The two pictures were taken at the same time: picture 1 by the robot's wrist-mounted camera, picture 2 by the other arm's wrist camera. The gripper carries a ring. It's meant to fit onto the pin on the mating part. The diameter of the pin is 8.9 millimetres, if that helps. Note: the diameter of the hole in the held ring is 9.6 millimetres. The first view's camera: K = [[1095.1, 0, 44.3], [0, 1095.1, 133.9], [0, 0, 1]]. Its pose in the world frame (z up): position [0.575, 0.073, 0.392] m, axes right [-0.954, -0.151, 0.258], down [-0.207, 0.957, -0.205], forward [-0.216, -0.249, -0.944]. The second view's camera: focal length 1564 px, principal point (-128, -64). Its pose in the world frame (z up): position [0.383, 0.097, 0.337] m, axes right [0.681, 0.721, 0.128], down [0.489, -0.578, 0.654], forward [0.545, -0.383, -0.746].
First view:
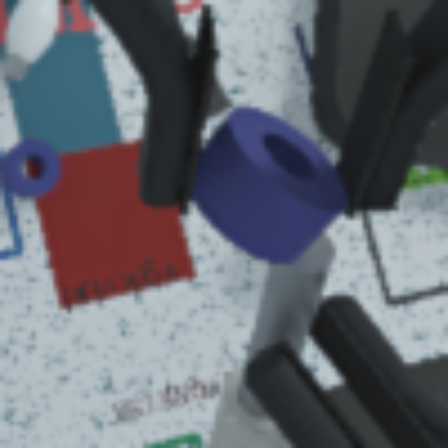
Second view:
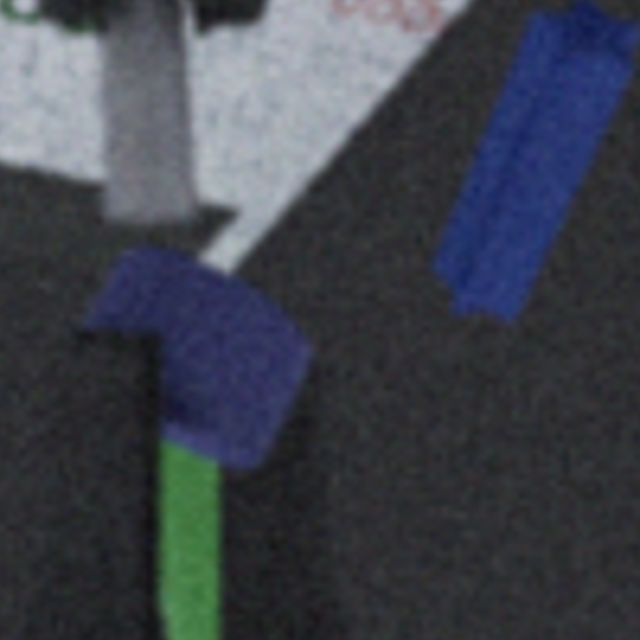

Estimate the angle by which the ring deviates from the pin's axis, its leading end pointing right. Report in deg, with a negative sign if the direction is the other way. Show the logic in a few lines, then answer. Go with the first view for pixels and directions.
Leading end at (241, 211)
10 mm back along its center line: (284, 163)
If it were straight, that would be at (250, 167)
The difference has a component of 31.2 px right
At about 7.33 px/mm, that's 31.2 / 7.33 = 4.3 mm
Its rear end leans asin(4.3 / 10) = 25° that way, so its leading end points left
=> -25
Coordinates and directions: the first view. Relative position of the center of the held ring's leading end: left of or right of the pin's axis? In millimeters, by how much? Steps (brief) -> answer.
Leading end at (241, 211), pin at (305, 248)
Gap along the axis ≈ 8.3 mm
Pushed straight on, it lands at (234, 244)
Its miss has a component of 69.3 px left
Scale that way ≈ 6.82 px/mm
Offset = 69.3 / 6.82 = 10.2 mm
=> Left, 10.2 mm
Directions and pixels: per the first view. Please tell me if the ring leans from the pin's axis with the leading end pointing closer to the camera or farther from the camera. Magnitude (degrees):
Closer, 25°
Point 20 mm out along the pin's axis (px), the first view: (330, 163)
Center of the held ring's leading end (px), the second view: (213, 308)
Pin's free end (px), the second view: (152, 216)
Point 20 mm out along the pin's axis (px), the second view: (165, 431)
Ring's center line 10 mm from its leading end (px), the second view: (169, 393)
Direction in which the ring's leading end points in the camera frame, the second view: [0.53, -0.73, 0.44]
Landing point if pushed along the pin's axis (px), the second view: (208, 226)
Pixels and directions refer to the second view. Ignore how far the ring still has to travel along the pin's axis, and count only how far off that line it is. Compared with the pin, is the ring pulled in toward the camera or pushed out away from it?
Pushed out
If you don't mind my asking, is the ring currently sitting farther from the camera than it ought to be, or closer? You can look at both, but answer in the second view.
farther
